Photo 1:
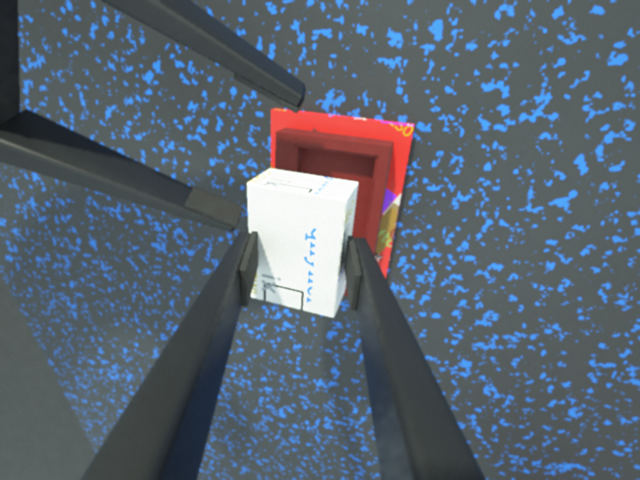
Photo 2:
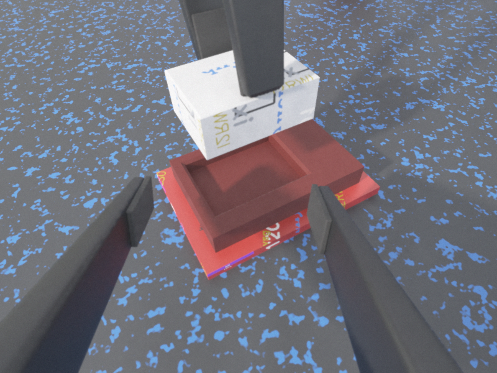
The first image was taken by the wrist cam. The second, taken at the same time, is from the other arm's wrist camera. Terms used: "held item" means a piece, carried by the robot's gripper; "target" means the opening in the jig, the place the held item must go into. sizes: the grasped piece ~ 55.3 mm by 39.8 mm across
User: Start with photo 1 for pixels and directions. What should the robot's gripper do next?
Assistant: It's lined up and straight, so guide it straight in.
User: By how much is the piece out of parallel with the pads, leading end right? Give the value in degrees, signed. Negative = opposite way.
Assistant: 18
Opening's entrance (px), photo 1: (330, 204)
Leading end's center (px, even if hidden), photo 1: (309, 232)
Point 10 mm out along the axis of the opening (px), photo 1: (325, 211)
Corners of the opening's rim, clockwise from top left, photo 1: (296, 147), (375, 158), (361, 256), (293, 242)
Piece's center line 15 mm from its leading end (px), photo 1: (299, 246)
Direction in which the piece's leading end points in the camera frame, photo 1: [0.29, -0.43, 0.85]
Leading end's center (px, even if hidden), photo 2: (242, 115)
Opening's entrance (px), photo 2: (244, 167)
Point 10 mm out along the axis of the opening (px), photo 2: (244, 155)
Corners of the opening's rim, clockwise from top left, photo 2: (184, 163), (268, 130), (307, 172), (214, 214)
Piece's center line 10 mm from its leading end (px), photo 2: (241, 97)
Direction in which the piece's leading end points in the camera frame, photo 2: [0.03, 0.65, 0.76]
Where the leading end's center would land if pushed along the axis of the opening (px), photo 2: (245, 167)
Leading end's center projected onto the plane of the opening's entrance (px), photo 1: (330, 204)
